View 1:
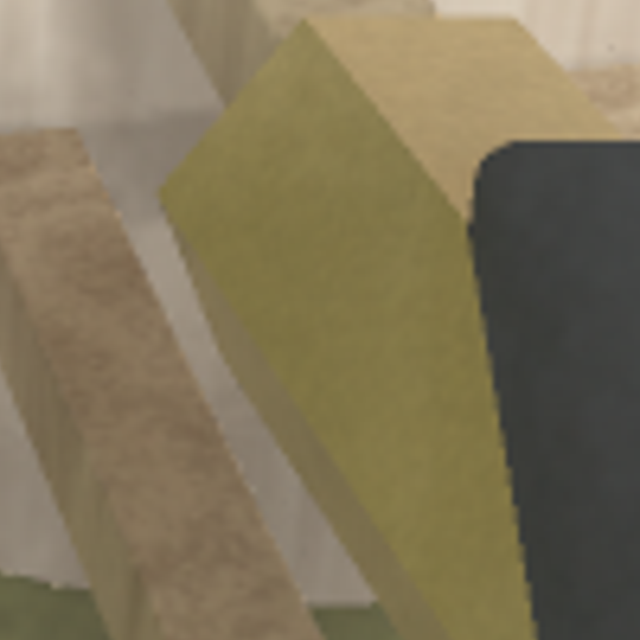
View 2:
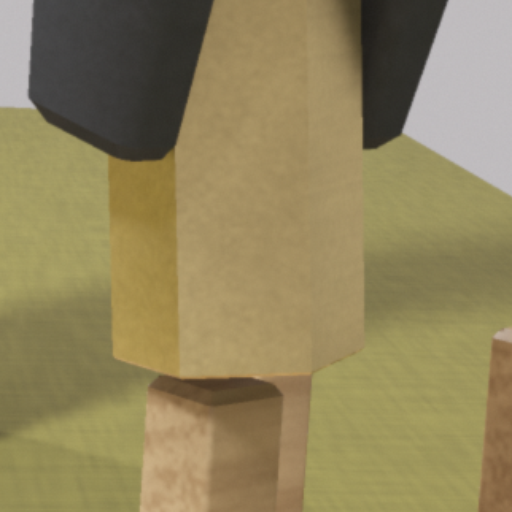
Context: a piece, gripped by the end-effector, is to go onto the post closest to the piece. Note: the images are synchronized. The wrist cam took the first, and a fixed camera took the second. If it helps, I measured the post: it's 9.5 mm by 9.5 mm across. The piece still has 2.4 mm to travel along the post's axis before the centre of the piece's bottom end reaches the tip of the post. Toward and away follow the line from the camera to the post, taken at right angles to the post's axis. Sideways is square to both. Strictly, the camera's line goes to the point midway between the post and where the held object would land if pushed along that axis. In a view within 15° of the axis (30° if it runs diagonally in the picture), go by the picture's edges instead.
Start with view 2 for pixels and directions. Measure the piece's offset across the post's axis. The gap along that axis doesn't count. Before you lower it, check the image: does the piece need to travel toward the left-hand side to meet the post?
Yes
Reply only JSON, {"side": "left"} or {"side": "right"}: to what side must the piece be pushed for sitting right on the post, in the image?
{"side": "left"}
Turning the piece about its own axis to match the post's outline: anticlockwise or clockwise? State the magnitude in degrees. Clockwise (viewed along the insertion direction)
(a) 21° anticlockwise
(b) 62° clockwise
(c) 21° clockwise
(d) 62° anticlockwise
c
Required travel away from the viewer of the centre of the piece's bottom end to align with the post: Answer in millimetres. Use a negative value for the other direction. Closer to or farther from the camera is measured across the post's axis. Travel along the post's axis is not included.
-0.3
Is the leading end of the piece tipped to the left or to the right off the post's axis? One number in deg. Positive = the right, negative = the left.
5
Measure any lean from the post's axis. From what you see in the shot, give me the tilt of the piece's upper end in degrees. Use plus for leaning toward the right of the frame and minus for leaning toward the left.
-5°
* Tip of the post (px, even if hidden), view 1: (370, 127)
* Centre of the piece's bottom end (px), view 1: (363, 184)
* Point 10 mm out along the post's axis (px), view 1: (443, 249)
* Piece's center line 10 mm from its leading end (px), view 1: (450, 299)
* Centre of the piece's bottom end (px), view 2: (239, 354)
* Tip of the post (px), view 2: (216, 379)
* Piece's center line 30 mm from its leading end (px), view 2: (234, 37)
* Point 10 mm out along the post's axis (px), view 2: (223, 275)
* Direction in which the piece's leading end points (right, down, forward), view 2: [0.01, 0.99, 0.12]
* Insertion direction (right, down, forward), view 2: [-0.07, 0.99, 0.13]
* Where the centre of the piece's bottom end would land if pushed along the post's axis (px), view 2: (237, 379)
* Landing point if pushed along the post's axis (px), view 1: (346, 155)
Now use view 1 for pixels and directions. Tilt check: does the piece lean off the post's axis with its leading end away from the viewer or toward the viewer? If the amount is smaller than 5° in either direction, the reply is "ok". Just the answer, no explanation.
ok
